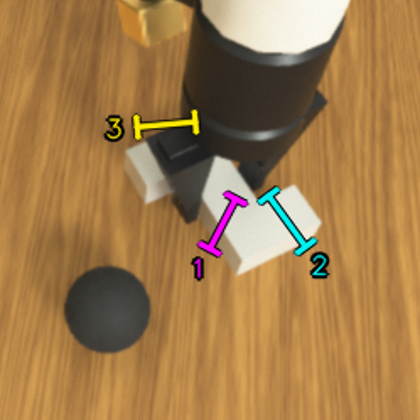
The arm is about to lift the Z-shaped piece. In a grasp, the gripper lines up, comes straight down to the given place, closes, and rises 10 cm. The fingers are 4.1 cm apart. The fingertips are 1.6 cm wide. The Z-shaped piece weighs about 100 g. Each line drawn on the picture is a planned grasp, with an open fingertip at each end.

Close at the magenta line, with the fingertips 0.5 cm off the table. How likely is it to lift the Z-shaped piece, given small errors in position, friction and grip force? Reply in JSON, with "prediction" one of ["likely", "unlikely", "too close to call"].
{"prediction": "unlikely"}
